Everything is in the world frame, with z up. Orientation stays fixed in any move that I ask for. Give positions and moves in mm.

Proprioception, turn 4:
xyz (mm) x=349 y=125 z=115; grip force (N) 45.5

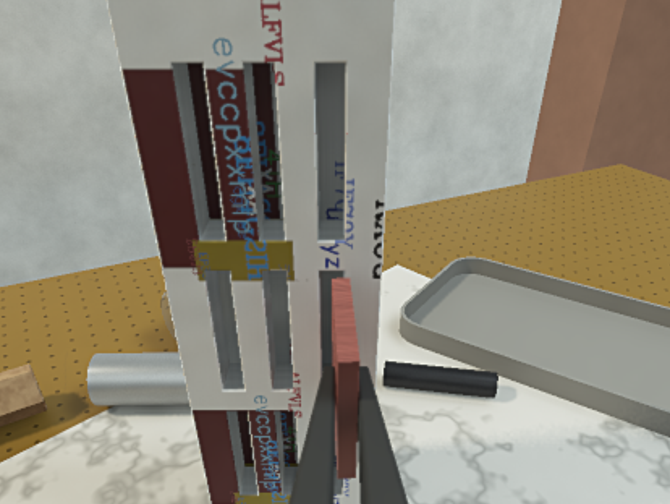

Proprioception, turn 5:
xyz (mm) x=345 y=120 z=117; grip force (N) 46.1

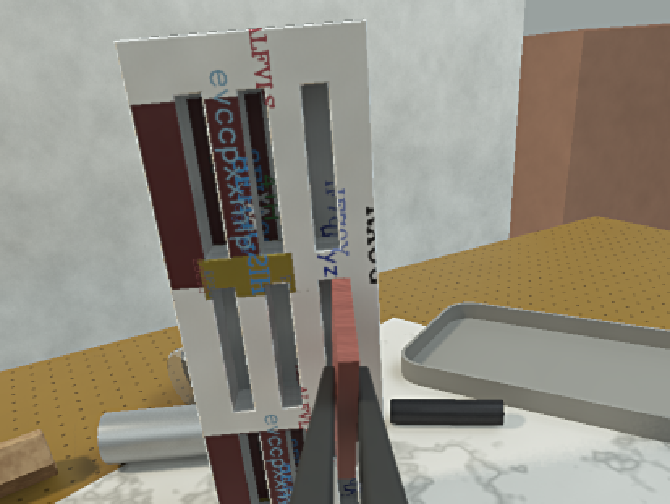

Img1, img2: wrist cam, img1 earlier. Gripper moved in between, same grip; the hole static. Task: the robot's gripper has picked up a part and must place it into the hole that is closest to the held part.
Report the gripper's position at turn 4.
x=349 y=125 z=115
